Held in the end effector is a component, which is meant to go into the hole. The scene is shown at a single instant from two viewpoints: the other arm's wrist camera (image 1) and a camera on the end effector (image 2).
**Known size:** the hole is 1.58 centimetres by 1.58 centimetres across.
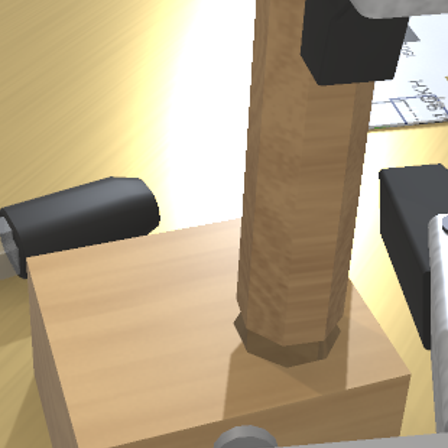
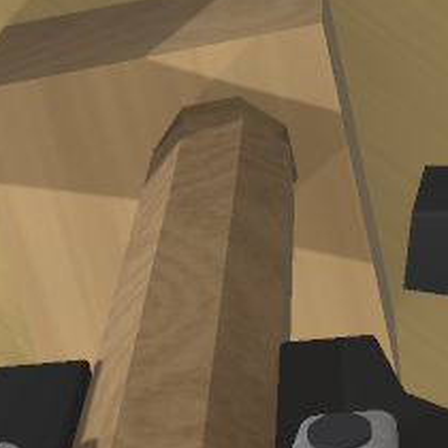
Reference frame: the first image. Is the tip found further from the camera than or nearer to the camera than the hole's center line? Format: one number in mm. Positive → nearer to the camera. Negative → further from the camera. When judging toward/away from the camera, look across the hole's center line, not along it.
-0.1
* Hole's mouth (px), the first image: (286, 327)
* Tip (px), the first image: (289, 307)
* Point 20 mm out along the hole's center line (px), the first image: (296, 229)
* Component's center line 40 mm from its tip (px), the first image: (311, 91)
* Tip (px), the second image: (223, 177)
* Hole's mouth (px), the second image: (225, 164)
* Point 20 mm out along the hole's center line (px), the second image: (215, 233)
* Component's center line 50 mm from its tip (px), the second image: (191, 394)
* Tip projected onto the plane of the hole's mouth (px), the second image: (225, 164)
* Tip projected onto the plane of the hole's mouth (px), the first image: (287, 326)
